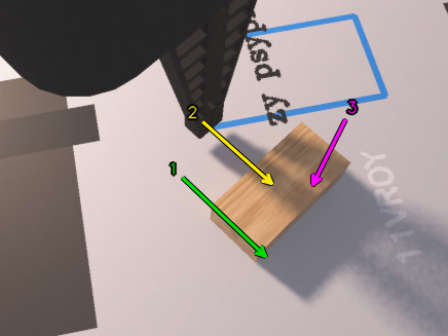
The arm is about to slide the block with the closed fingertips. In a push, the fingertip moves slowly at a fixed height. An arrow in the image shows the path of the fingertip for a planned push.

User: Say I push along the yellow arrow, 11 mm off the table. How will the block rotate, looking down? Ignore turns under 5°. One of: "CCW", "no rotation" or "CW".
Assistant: no rotation
